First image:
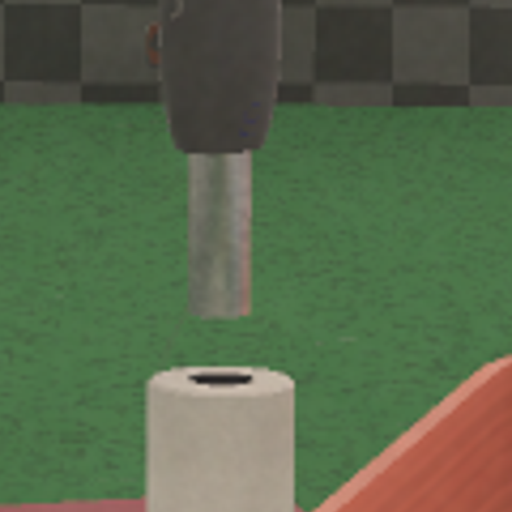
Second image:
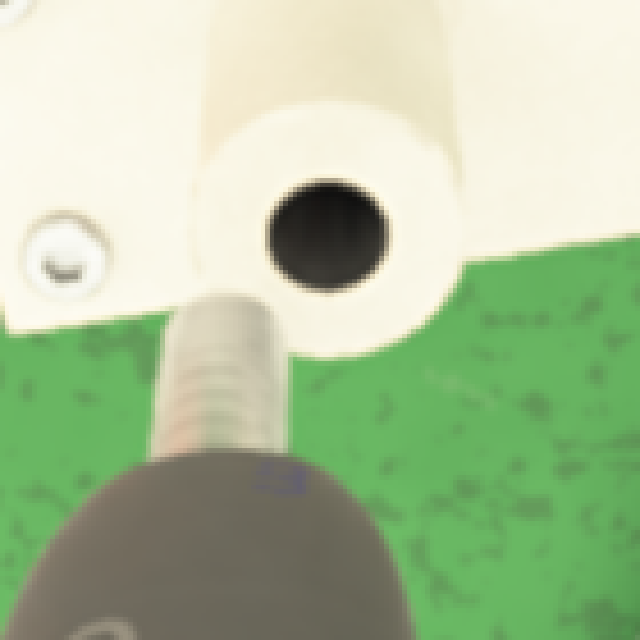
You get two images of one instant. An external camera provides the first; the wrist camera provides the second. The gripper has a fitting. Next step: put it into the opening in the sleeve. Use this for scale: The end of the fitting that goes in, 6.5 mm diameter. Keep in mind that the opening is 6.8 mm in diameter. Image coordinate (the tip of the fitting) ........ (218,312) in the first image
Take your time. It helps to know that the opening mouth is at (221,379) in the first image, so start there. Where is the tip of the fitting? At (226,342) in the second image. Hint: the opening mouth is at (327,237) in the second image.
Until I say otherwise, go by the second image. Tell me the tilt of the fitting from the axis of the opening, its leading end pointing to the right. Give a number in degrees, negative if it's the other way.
0
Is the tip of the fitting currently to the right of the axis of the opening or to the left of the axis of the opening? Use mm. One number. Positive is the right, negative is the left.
-5.1
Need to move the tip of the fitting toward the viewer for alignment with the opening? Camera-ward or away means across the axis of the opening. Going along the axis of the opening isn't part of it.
yes
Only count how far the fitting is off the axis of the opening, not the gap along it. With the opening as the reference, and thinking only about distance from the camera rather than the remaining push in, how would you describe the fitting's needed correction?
Closer to the camera
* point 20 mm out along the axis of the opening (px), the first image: (223,183)
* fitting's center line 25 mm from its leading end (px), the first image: (220,70)
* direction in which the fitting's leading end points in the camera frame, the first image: [-0.01, 0.99, 0.11]
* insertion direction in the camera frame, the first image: [-0.01, 0.99, 0.11]
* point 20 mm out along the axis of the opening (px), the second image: (328,437)
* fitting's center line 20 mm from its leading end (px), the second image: (210,566)
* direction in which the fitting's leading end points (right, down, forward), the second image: [0.05, -0.61, 0.79]
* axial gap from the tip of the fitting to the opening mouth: 5.7 mm
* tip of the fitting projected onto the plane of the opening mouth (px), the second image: (229,290)
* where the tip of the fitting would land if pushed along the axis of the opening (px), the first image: (217,367)
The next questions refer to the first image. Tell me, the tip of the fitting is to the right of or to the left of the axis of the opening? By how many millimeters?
left, 0.4 mm
